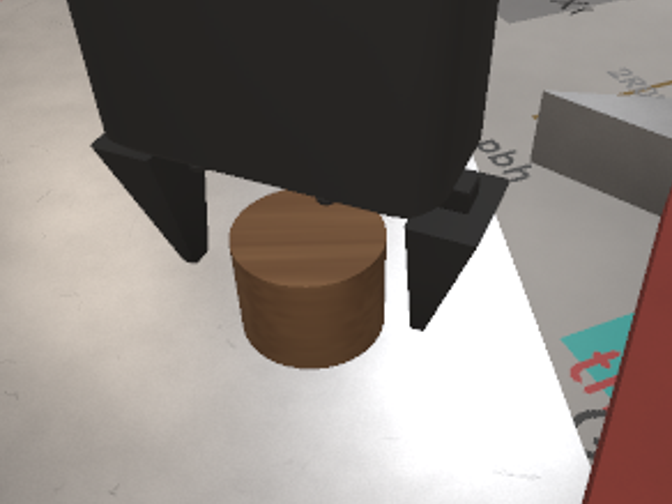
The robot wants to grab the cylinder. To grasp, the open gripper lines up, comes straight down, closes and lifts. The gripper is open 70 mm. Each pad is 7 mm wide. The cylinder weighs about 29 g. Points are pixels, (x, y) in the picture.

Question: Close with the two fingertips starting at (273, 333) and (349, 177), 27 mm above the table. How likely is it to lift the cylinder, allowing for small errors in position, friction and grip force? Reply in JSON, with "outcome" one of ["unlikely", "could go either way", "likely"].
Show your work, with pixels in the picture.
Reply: Way in: clear.
The fingers overlap it by 5 mm from their tips.
Width at the pads: 43 mm
Once gripped, the pads press on it head-on.
Weight: about 29 g
Center of mass: (311, 276), 2 mm horizontally from the middle of where it's gripped
The pads can hold that.
Answer: {"outcome": "likely"}
